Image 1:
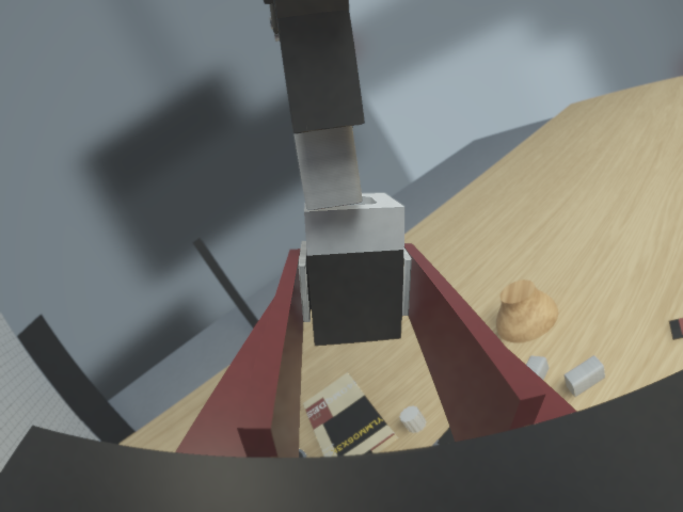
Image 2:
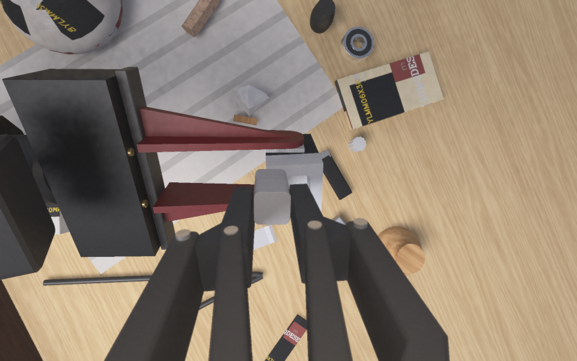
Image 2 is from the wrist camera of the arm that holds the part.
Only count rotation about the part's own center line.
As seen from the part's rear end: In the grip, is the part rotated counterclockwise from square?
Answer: No
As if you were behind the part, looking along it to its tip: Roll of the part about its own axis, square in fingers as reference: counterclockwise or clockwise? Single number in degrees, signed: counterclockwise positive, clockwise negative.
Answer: -3.8
